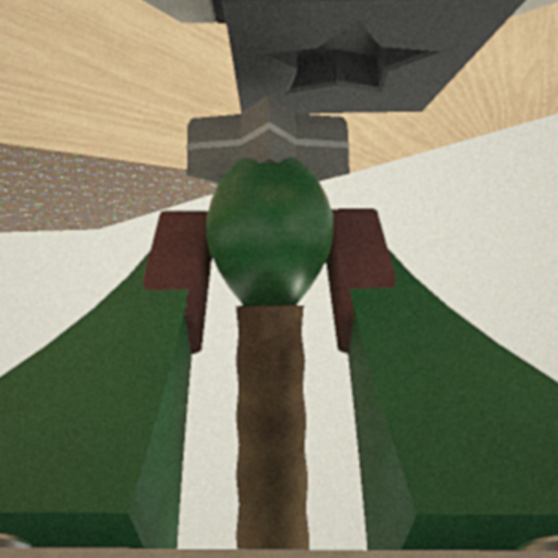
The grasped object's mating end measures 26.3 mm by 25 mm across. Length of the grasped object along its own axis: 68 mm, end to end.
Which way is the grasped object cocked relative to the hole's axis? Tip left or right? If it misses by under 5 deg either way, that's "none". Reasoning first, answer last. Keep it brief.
Tip at (266, 125)
50 mm back along its center line: (271, 431)
If it were straight, that would be at (270, 427)
The difference has a component of 1.8 px right
At about 6.29 px/mm, that's 1.8 / 6.29 = 0.3 mm
Its back end leans asin(0.3 / 50) = 0° that way
Answer: none
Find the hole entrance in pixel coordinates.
(343, 66)
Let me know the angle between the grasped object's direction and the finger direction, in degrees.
41
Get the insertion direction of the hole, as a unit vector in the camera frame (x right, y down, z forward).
[-0.01, -0.99, 0.12]
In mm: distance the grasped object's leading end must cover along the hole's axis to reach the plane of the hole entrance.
9.5 mm
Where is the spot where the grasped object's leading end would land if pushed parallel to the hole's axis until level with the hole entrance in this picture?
(266, 73)
